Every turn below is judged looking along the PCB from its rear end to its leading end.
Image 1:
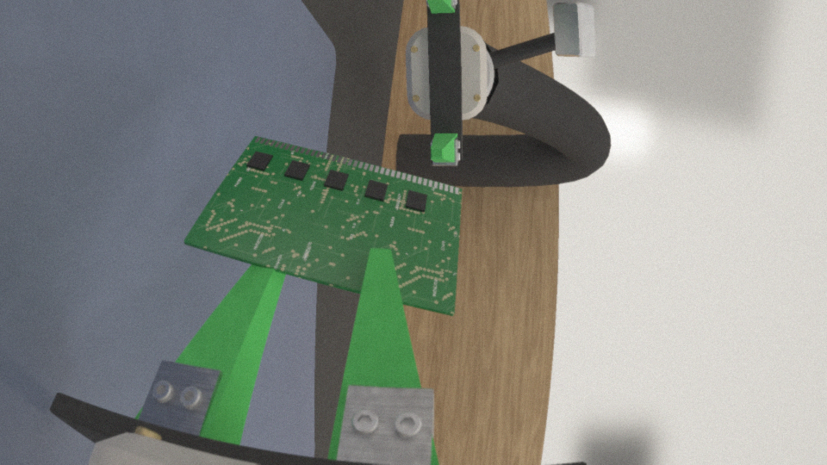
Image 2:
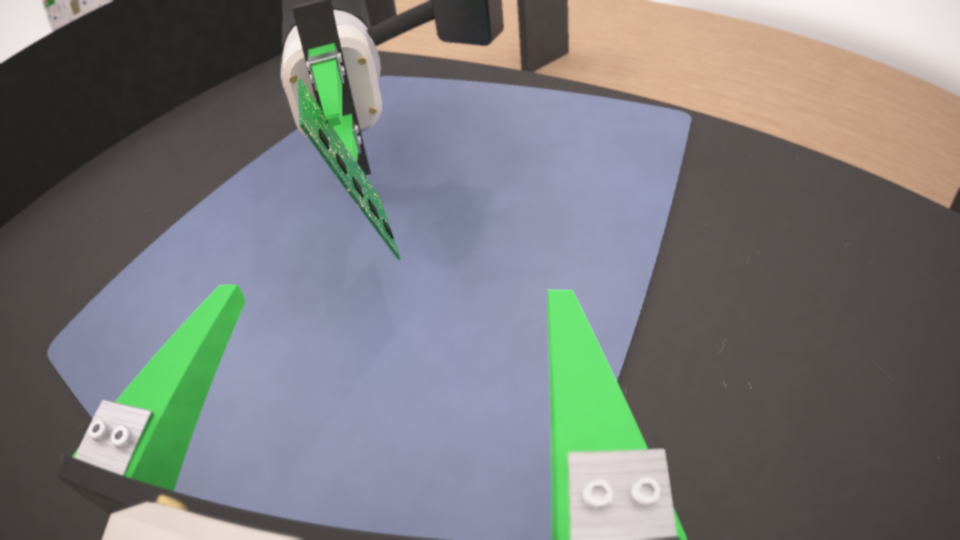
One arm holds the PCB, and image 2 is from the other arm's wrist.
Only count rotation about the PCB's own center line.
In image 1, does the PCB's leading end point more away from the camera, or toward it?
away
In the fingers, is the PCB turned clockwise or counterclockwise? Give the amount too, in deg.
17° clockwise
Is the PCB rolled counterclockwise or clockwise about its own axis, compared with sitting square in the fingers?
clockwise
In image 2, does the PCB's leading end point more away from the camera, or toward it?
toward
